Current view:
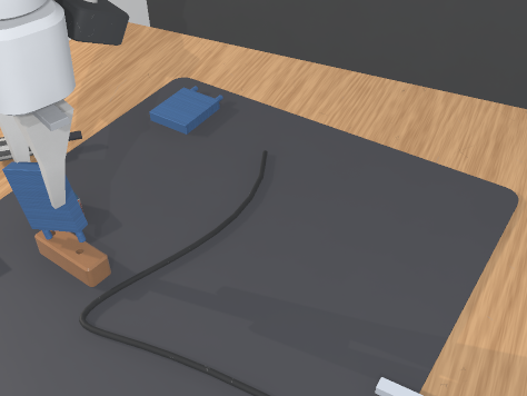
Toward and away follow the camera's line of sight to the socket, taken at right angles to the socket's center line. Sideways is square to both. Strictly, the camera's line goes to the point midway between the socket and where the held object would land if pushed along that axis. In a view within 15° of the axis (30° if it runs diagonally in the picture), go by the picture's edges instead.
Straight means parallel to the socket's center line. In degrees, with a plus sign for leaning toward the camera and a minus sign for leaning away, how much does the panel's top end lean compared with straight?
-12°

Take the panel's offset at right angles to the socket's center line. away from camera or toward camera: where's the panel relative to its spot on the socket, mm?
toward camera, 2.6 mm

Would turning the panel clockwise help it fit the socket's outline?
Yes.

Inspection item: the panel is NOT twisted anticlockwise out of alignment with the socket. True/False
False

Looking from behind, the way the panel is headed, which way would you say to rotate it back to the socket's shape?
Clockwise.

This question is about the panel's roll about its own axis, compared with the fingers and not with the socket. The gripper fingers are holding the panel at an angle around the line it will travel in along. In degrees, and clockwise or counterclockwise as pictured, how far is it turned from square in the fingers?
25 degrees, counterclockwise

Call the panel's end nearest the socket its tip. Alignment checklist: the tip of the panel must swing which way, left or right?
left
